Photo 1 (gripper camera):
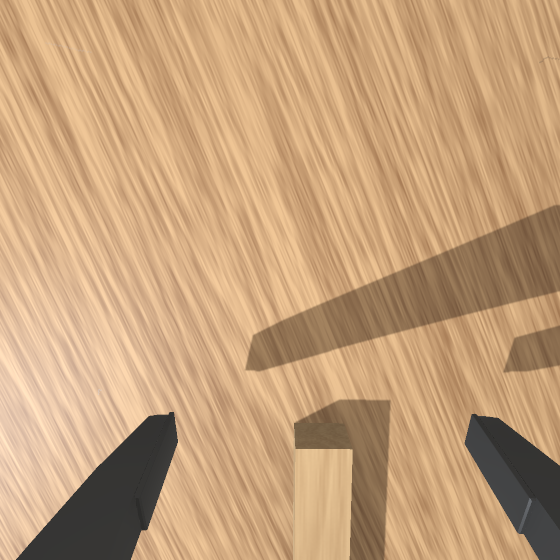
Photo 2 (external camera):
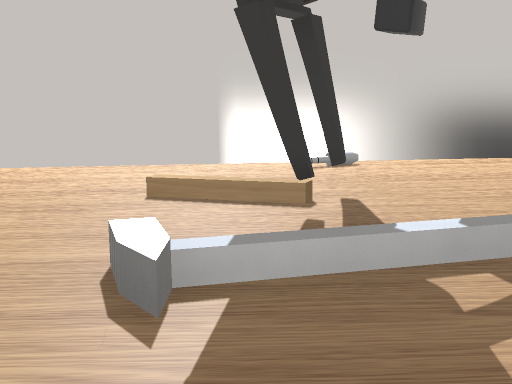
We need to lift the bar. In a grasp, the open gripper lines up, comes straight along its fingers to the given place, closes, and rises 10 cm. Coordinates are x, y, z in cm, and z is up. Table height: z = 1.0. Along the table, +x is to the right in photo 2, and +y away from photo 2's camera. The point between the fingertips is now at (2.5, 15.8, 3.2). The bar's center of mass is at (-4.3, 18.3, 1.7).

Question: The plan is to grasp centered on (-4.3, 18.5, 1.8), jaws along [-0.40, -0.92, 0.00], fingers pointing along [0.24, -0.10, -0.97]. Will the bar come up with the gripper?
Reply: Yes
